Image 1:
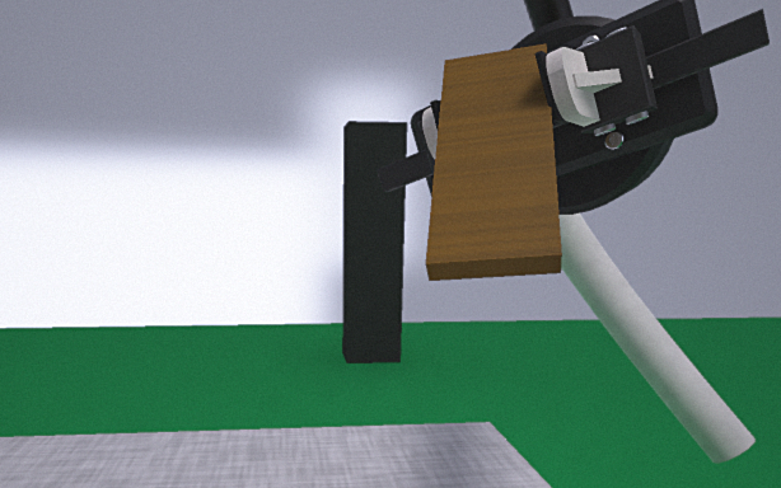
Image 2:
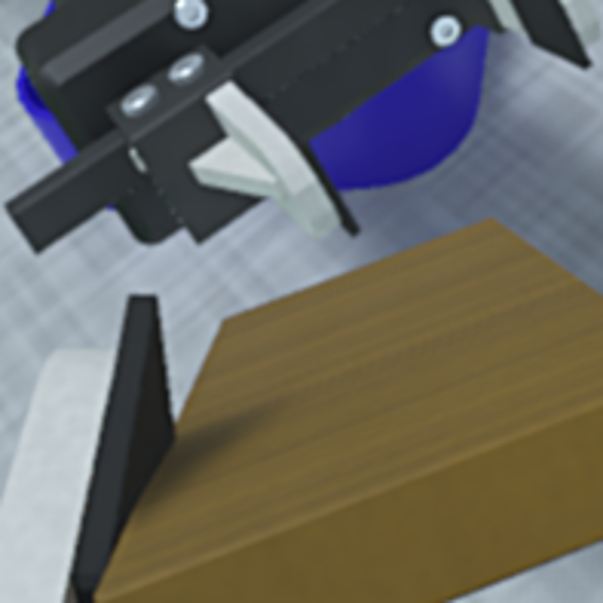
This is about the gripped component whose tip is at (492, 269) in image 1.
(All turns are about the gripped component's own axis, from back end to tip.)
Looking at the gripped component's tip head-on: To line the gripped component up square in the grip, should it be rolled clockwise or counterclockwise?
Counterclockwise
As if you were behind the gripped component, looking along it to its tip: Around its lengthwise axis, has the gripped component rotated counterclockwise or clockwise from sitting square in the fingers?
Counterclockwise
